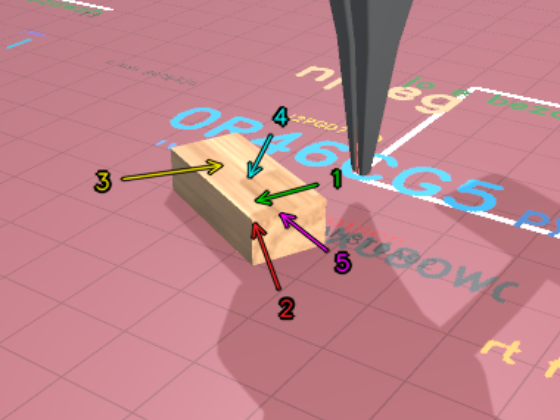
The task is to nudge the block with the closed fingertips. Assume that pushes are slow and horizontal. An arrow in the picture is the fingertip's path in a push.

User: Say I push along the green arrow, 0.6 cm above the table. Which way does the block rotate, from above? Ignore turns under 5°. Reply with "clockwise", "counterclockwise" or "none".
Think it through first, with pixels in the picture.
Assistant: The push goes from (317, 184) to (257, 200).
In the picture, it goes mostly left.
The center of mass is at (244, 194). Projected to the push's height, it's at (244, 204).
The push's line passes through the center of mass.
Pushing left, through the center of mass, slides it with almost no turn.
Answer: none
